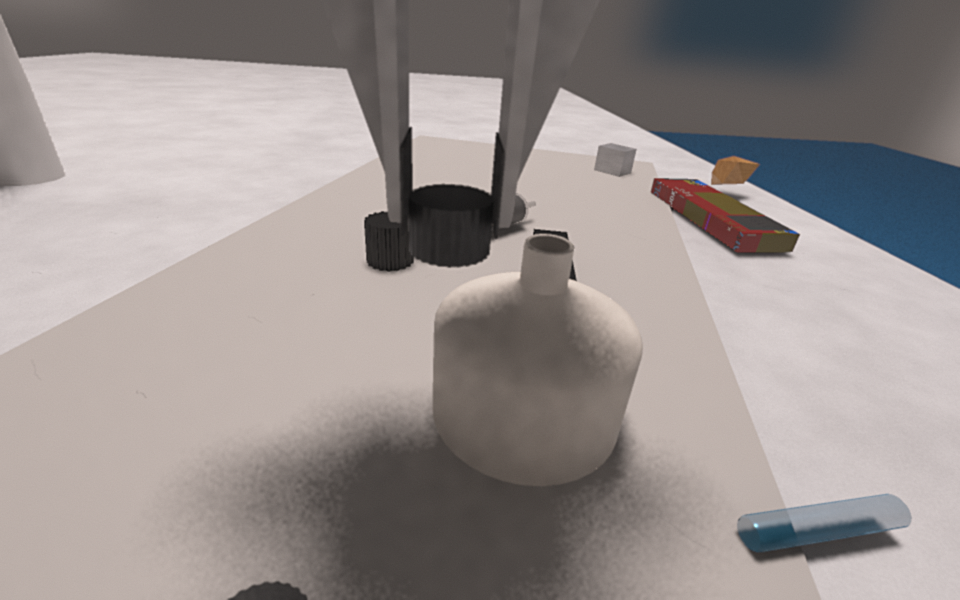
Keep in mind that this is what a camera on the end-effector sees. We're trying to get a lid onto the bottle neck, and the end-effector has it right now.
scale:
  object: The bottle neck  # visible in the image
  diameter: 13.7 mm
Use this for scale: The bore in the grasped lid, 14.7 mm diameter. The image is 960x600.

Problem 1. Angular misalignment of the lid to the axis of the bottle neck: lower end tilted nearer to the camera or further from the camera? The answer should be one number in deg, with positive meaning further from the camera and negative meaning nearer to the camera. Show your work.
Lower end at x=449, y=249
10 mm back along its center line: x=451, y=211
If it were straight, that would be at x=451, y=211
The difference has a component of 0.0 px further from the camera
At about 1.51 px/mm, that's 0.0 / 1.51 = 0.0 mm
Its tail end leans asin(0.0 / 10) = 0° that way
=> 0

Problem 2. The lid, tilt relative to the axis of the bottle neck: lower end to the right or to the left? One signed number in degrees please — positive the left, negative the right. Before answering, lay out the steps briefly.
Lower end at x=449, y=249
10 mm back along its center line: x=451, y=211
If it were straight, that would be at x=451, y=211
The difference has a component of 0.0 px to the left
At about 4.13 px/mm, that's 0.0 / 4.13 = 0.0 mm
Its tail end leans asin(0.0 / 10) = 0° that way
=> 0

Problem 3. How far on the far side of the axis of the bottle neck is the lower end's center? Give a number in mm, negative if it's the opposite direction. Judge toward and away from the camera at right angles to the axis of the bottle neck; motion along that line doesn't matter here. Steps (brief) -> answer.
Lower end at x=449, y=249, bottle neck at x=549, y=243
Gap along the axis ≈ 0.9 mm
Pushed straight on, it lands at x=449, y=252
Its miss has a component of 18.5 px nearer to the camera
Scale that way ≈ 1.56 px/mm
Offset = 18.5 / 1.56 = 11.9 mm
=> -11.9

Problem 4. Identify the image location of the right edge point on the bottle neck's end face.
x=574, y=245

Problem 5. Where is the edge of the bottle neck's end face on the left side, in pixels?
x=524, y=241
